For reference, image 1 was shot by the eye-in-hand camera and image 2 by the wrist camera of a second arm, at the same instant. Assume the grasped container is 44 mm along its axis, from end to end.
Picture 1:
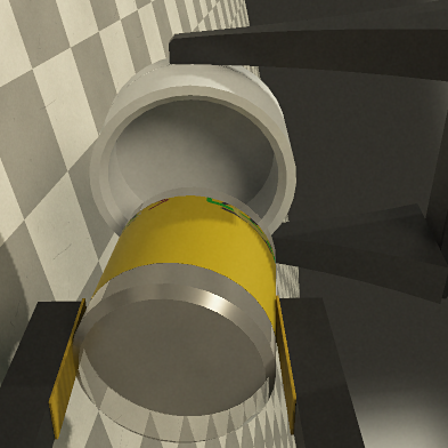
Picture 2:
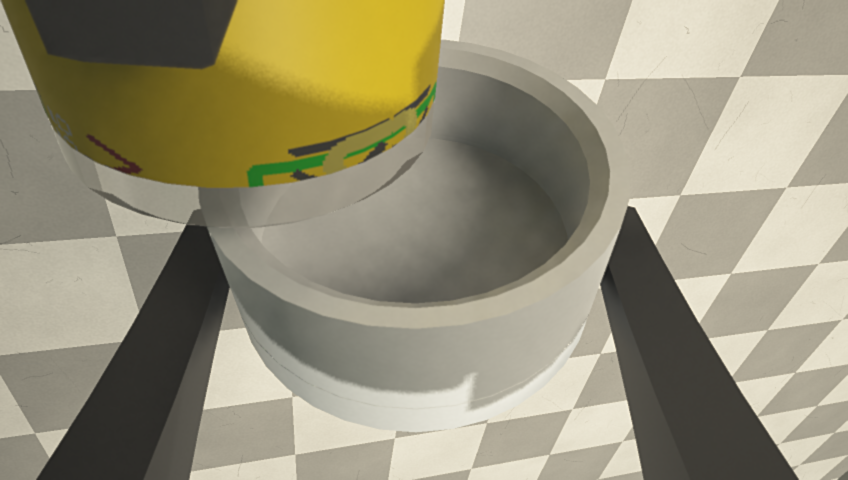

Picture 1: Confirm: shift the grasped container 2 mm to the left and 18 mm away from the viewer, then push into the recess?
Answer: No. That move goes the wrong way. Tilt the grasped container's rear end 5 degrees to the right and 4 degrees away from the viewer, pivoting on its leading end. Shift the grasped container 2 mm to the left and 18 mm toward the viewer. Then guide it straight in.
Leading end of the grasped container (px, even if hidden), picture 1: (197, 253)
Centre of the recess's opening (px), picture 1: (193, 183)
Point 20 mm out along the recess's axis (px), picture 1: (189, 227)
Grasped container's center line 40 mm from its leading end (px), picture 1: (174, 360)
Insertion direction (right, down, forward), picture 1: [-0.01, -0.49, 0.87]
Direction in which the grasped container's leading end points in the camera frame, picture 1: [0.08, -0.43, 0.90]
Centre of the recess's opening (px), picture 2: (414, 150)
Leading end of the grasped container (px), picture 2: (257, 122)
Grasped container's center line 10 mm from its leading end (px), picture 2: (247, 42)
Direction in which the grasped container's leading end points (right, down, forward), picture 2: [-0.07, 0.73, 0.68]
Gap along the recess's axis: 5 mm
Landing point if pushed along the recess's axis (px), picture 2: (266, 156)
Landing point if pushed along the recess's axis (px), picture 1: (198, 241)
